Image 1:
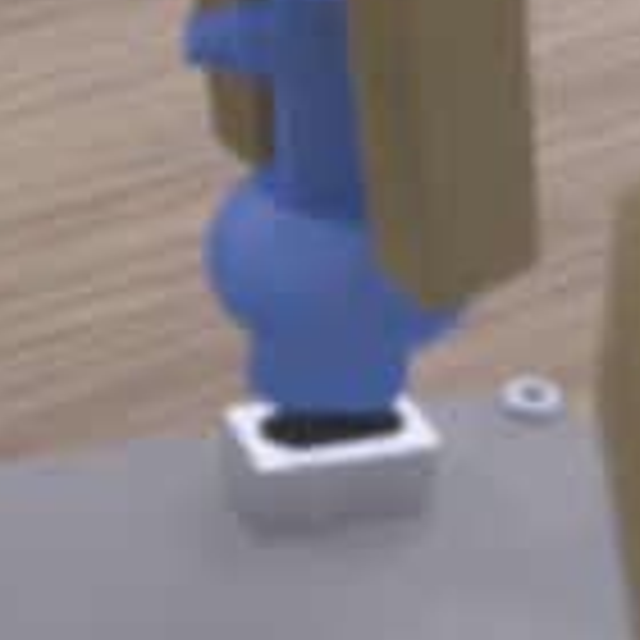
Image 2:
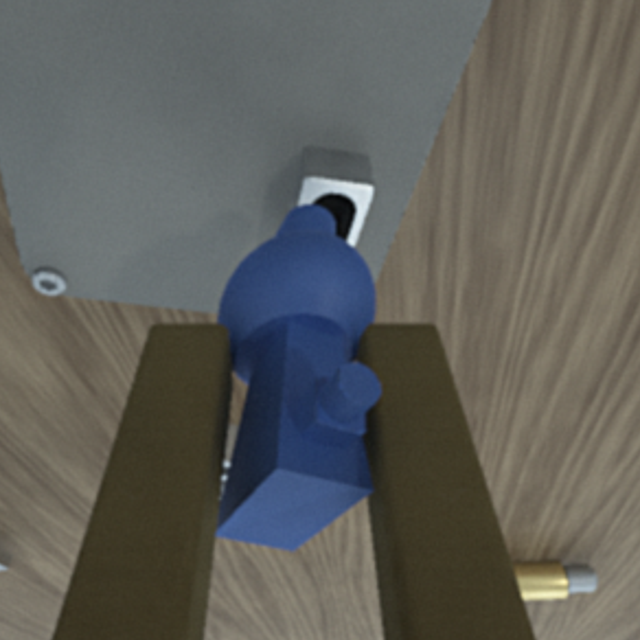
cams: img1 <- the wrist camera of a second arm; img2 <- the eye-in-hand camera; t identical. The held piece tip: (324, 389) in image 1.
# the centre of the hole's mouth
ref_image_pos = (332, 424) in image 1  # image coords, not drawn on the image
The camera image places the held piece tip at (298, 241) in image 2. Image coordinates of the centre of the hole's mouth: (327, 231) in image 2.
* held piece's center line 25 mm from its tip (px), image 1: (358, 168)
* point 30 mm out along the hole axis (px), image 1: (362, 166)
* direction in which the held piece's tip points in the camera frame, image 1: [-0.12, 0.85, 0.51]
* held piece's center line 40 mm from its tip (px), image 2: (287, 474)
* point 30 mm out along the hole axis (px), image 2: (336, 370)
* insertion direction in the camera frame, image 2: [-0.01, -0.79, 0.62]
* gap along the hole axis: 9 mm
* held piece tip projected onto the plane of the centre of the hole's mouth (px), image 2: (297, 205)
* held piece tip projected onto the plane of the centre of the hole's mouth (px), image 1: (316, 462)
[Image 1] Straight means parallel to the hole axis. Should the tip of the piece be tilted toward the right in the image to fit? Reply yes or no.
yes
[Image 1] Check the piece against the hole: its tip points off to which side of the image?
Left
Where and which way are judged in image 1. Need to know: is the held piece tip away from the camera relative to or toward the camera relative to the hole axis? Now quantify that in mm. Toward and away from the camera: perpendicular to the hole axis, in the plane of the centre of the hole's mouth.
toward, 8 mm
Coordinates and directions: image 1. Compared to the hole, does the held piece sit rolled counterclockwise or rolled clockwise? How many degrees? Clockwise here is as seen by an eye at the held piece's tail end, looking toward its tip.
clockwise, 13.4°
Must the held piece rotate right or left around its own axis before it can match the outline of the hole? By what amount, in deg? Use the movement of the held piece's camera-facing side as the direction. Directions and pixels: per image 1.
right, 13.4°
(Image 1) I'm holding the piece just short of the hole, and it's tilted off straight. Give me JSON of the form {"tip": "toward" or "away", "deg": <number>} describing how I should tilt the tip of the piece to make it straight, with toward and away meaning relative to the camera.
{"tip": "toward", "deg": 1.7}
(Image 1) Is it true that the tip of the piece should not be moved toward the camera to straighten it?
No
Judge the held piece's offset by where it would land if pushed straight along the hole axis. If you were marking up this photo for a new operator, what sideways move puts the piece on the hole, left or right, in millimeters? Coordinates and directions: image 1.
Right, 1 mm
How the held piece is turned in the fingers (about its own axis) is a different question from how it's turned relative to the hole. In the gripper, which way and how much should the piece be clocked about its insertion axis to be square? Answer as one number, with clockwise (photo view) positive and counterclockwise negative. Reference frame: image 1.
-24.0°
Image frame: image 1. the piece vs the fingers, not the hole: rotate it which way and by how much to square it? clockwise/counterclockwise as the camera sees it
counterclockwise, 24.0°
